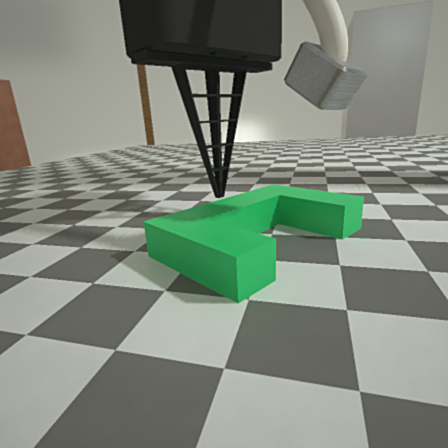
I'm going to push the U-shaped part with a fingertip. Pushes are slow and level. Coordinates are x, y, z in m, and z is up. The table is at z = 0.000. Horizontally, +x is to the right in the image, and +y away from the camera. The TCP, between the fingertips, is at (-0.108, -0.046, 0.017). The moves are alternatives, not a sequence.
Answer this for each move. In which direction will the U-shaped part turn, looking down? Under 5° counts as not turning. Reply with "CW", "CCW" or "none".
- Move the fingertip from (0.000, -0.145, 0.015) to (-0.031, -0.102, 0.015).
CCW
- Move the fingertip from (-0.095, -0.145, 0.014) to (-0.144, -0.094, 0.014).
CW
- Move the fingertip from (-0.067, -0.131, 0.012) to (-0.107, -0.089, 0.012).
none
